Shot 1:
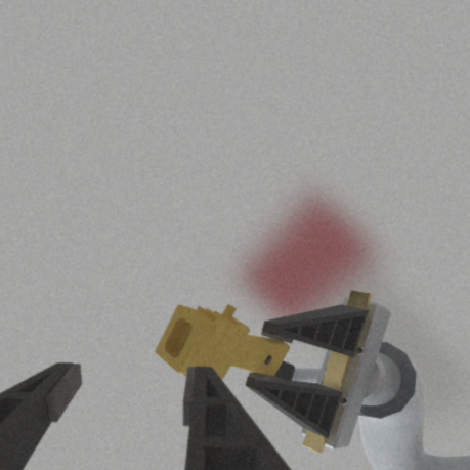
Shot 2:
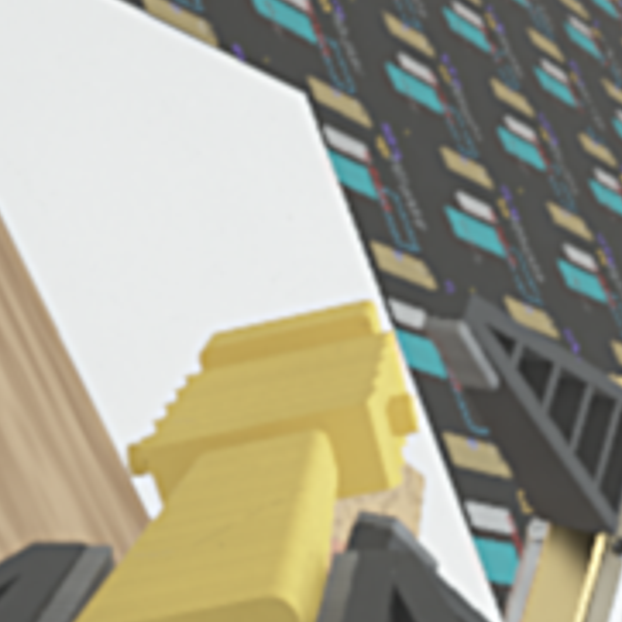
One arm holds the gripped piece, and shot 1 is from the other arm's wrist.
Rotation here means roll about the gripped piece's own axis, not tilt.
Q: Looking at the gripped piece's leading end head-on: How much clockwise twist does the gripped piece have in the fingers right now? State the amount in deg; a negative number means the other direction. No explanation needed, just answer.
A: +14
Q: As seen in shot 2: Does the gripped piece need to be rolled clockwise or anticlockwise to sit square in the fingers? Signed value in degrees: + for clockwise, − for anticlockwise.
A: +14
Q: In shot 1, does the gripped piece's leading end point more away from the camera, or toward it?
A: toward
